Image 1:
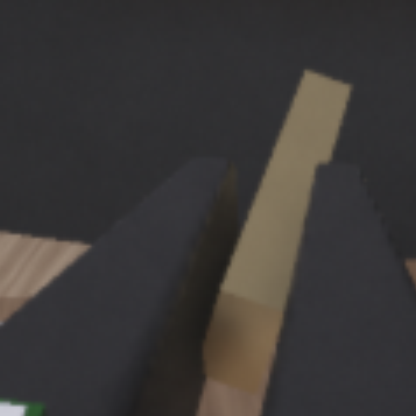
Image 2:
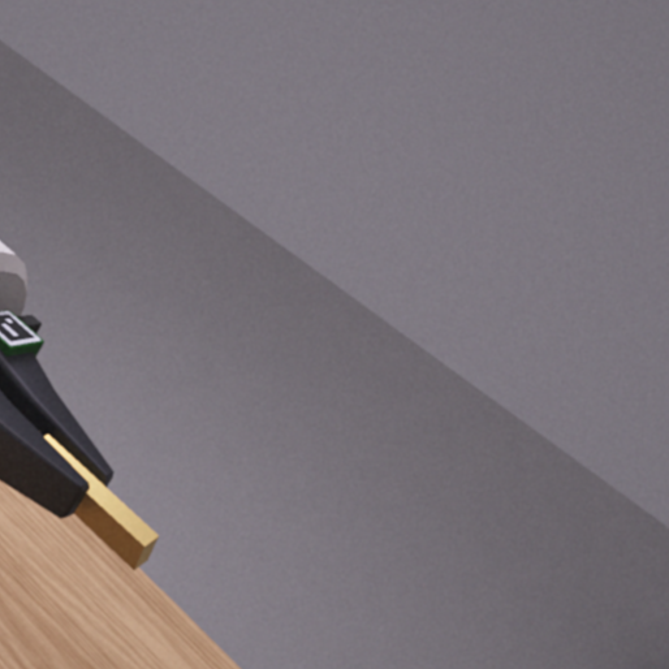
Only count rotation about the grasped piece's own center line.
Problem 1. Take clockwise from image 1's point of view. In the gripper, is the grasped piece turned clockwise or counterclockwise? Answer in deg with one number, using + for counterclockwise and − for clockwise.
-18

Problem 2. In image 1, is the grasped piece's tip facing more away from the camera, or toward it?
Away

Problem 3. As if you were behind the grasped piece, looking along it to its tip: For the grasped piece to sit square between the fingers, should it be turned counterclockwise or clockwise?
Counterclockwise

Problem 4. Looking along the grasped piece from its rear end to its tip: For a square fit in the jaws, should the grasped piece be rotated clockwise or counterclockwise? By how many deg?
Counterclockwise, 18 degrees
